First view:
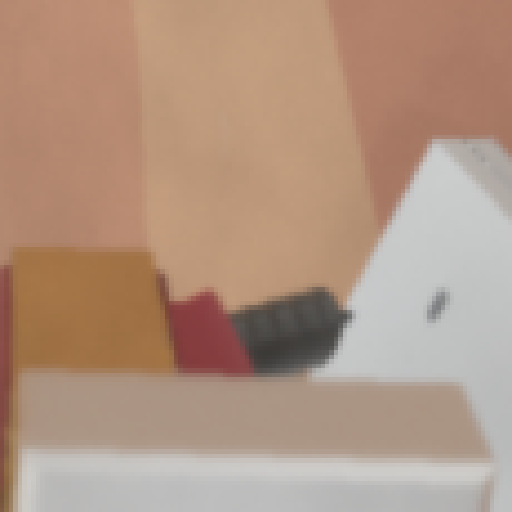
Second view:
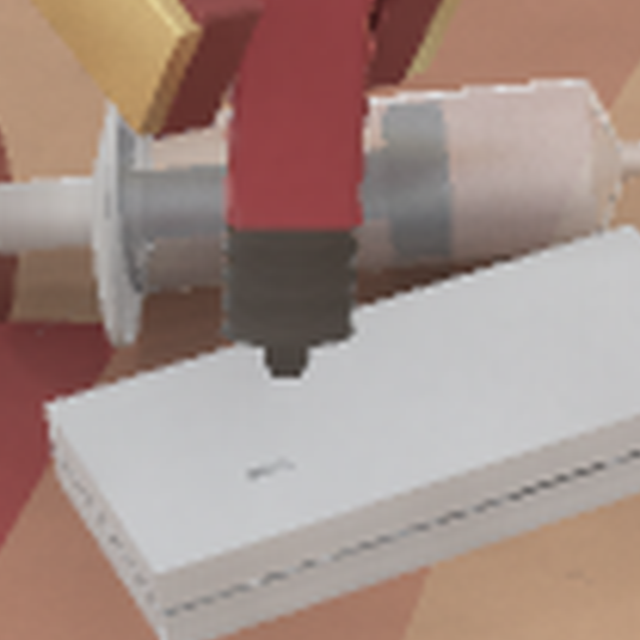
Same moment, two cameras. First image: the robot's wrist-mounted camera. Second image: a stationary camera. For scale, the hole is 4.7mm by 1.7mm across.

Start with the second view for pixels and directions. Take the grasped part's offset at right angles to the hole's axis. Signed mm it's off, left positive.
-3.1 mm
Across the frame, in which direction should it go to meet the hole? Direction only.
left
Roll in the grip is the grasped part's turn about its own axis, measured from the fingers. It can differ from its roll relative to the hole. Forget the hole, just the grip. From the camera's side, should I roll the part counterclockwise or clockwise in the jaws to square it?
counterclockwise
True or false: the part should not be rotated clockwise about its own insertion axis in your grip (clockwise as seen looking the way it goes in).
True
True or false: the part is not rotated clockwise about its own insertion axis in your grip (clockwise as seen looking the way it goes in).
False
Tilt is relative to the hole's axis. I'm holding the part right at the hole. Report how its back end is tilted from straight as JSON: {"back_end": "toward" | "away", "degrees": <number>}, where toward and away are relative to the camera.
{"back_end": "away", "degrees": 4}
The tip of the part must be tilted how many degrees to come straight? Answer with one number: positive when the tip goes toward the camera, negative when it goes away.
-4°
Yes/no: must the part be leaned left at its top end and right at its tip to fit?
yes
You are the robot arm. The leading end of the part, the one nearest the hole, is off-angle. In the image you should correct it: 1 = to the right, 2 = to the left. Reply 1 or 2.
1
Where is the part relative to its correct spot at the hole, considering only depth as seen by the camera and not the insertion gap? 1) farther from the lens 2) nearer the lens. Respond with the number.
2
